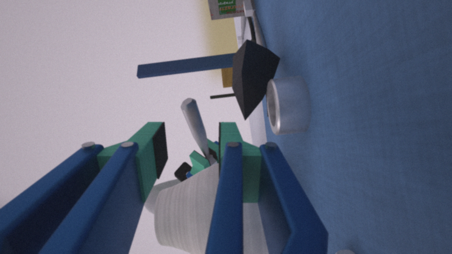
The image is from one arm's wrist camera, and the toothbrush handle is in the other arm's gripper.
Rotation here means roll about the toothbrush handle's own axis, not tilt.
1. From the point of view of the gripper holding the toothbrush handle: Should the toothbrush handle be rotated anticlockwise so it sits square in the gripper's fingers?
no
